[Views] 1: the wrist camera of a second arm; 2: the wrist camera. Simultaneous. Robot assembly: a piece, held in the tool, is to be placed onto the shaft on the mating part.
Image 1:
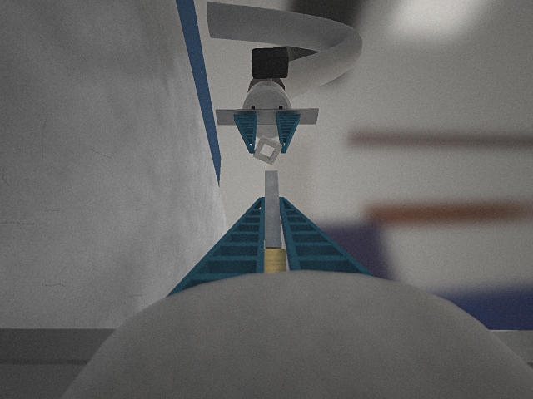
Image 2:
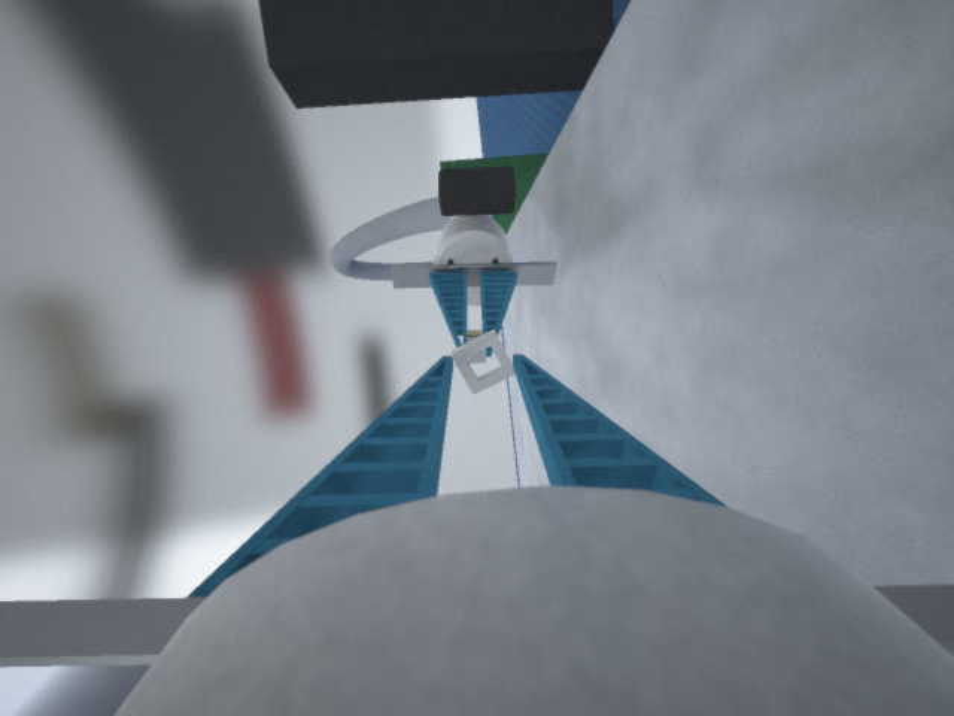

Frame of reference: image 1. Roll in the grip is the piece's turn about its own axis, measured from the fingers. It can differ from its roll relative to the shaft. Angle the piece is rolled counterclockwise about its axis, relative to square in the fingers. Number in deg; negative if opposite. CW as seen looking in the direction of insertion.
26
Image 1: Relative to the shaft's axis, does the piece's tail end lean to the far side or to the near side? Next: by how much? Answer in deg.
12 deg to the far side
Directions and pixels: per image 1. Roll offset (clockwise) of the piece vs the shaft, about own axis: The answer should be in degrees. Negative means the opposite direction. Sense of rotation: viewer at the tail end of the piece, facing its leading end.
-27
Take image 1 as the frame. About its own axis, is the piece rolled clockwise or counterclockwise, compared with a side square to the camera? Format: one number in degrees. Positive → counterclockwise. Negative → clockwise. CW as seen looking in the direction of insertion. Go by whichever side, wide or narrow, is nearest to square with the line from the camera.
32
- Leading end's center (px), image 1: (267,152)
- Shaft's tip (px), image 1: (271,173)
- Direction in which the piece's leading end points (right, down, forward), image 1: [0.03, 0.69, -0.73]
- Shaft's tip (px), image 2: (476,354)
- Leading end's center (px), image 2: (483,360)
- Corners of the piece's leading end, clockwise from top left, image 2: (450,351), (494,328), (514,369), (473,389)
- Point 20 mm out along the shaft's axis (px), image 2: (476,359)
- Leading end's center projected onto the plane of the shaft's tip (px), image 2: (481,353)
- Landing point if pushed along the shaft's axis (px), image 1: (267,173)
